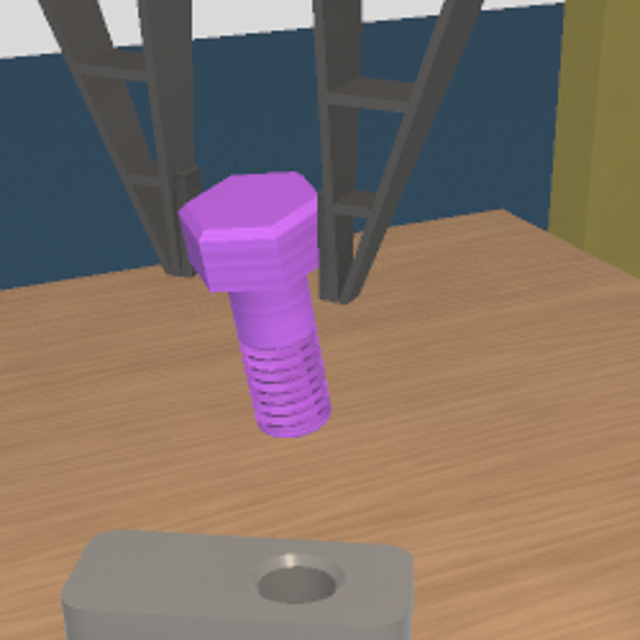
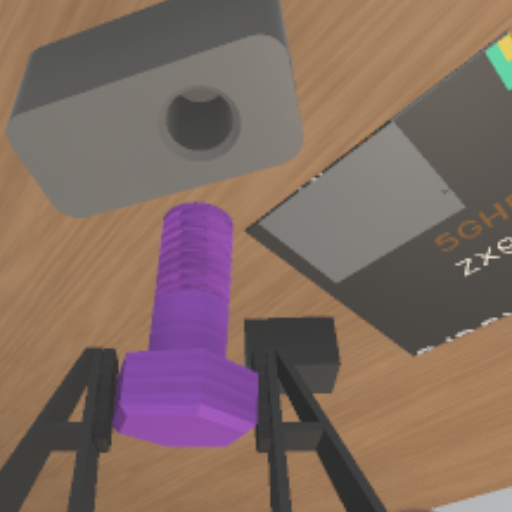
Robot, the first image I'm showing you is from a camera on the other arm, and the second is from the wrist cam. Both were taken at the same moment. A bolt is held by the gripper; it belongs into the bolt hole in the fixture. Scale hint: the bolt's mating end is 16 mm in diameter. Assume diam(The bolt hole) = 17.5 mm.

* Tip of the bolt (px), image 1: (294, 418)
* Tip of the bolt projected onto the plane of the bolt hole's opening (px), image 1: (299, 575)
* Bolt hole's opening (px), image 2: (199, 125)
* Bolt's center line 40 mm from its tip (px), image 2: (183, 396)
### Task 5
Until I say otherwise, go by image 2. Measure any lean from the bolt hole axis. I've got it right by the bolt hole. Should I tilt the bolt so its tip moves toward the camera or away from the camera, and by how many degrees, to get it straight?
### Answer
Tip away from the camera, 11°
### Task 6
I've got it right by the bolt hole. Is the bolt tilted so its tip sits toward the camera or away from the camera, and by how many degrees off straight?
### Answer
Tip toward the camera, 11°
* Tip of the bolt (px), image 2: (198, 223)
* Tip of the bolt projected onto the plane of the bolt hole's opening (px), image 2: (199, 121)
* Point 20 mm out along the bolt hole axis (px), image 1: (294, 496)
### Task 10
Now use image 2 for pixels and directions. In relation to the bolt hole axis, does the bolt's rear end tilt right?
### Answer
No
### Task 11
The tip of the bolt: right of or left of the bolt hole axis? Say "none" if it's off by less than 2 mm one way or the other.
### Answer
none
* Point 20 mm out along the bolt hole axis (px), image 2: (199, 176)
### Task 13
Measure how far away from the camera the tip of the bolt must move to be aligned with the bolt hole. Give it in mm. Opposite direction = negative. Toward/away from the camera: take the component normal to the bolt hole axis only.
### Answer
1.3
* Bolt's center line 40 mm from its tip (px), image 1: (257, 236)
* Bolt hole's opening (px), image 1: (296, 578)
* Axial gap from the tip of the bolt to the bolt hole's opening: 37.5 mm
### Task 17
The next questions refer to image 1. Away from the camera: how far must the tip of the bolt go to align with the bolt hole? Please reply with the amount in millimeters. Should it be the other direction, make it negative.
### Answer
-1.2
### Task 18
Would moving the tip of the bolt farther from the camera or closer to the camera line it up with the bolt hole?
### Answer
Closer
